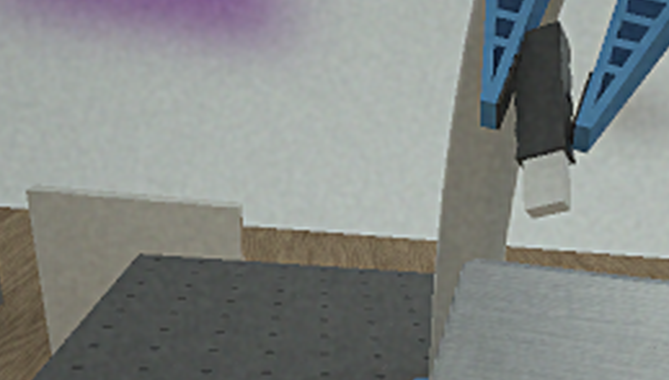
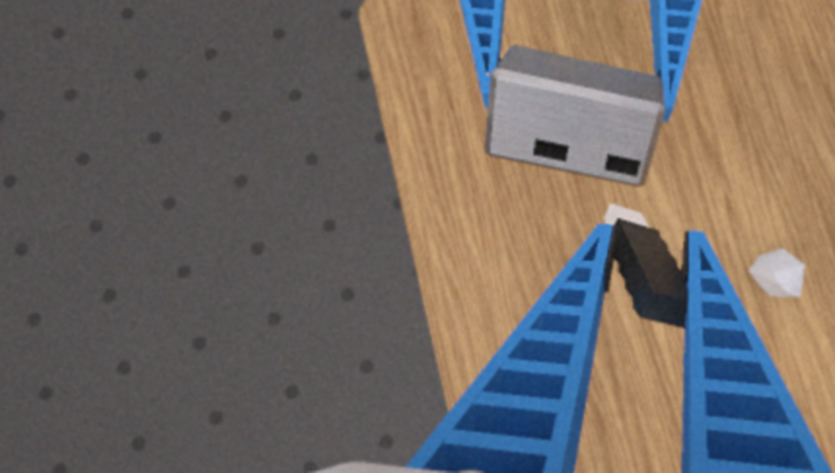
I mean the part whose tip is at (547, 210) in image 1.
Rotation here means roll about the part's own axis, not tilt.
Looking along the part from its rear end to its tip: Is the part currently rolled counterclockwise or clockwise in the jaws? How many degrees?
Clockwise, 22°
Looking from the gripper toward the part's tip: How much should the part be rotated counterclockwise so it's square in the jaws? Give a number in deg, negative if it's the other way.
22
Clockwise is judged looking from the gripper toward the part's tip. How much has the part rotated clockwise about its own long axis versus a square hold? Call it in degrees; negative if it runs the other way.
22
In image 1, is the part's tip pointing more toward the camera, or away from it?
Toward
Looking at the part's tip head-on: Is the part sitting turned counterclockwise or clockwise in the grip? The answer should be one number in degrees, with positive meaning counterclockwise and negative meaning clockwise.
22
